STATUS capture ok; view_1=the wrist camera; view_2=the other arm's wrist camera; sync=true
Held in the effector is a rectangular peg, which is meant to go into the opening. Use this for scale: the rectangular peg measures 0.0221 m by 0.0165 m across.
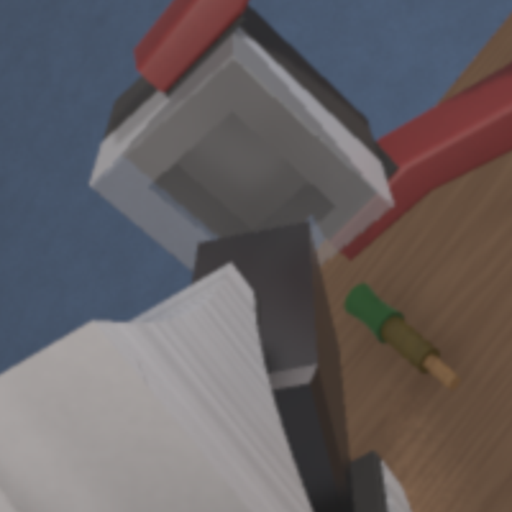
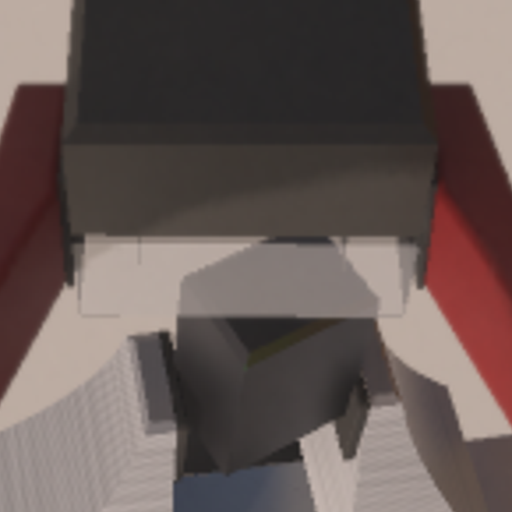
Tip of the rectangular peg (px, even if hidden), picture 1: (270, 291)
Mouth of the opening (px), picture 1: (243, 197)
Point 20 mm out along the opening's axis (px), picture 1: (244, 270)
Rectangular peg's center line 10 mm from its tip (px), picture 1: (269, 334)
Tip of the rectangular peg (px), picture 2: (282, 284)
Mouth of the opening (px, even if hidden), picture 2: (239, 207)
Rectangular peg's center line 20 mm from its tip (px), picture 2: (266, 360)
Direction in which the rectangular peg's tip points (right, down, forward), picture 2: [0.05, -0.64, -0.77]
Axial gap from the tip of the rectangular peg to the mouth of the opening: 19 mm
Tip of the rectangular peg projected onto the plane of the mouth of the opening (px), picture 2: (288, 203)
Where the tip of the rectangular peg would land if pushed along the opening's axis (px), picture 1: (266, 222)

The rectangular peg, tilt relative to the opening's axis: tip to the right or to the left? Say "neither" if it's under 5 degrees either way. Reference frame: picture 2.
neither

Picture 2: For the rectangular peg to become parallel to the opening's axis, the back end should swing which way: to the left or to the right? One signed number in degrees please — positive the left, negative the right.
-4

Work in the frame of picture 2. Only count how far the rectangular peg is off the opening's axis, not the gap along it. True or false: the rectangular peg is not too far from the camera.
False

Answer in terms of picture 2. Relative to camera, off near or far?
Far

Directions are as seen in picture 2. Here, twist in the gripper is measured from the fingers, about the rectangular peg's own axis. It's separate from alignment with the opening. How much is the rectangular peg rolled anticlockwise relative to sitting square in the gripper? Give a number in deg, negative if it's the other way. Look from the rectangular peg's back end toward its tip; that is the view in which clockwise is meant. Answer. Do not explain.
-21

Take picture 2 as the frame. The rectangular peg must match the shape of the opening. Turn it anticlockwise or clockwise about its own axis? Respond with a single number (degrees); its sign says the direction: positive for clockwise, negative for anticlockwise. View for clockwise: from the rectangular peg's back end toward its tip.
-31

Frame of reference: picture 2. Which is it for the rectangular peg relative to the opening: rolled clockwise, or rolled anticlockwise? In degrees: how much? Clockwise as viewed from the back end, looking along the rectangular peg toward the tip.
31 degrees clockwise

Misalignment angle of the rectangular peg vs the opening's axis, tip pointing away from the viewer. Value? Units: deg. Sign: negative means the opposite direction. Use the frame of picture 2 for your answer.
0

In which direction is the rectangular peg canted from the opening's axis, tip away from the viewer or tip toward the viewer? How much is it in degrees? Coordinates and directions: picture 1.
3 degrees away
